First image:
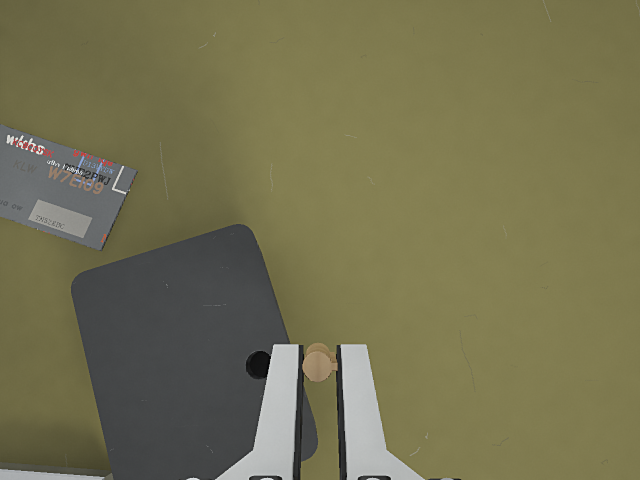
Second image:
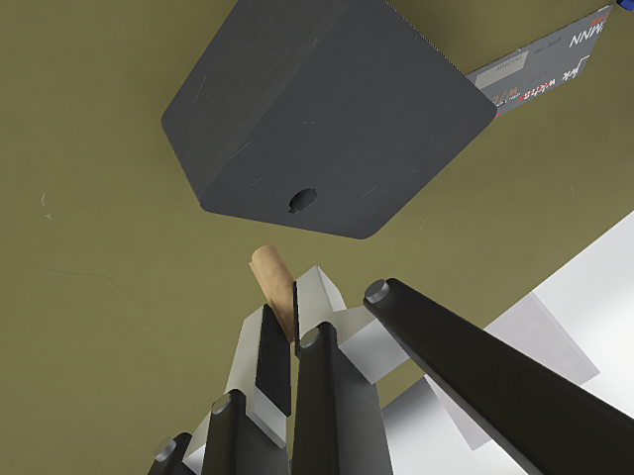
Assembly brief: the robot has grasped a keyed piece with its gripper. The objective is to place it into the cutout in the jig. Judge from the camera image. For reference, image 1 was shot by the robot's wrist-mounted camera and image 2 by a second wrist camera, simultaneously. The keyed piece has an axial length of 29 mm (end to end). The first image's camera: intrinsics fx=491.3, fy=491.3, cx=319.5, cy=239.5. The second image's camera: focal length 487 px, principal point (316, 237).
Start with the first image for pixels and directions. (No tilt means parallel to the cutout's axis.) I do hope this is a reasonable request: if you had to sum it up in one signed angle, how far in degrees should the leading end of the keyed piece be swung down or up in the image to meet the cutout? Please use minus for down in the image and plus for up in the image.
-6°
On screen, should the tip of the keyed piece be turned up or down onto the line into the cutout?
down
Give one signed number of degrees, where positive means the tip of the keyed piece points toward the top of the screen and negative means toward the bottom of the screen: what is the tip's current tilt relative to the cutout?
6
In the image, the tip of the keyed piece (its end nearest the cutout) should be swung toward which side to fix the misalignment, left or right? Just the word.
left
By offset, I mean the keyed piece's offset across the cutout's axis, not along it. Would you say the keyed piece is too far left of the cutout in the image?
No
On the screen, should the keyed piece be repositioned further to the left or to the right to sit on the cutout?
It should be repositioned further to the left.
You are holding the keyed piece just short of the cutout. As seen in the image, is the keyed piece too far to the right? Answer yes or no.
Yes
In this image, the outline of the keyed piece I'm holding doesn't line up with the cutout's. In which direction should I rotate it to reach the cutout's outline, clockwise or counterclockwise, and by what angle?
Counterclockwise, 18°.
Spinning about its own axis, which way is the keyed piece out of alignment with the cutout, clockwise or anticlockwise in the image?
It's out clockwise.
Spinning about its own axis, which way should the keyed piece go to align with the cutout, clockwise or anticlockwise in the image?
It should go anticlockwise.
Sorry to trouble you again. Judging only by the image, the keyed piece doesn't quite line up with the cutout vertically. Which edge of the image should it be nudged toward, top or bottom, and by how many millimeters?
Bottom, 3.1 mm
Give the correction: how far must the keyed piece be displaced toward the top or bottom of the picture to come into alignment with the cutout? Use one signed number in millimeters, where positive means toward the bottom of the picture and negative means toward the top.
+3.1 mm
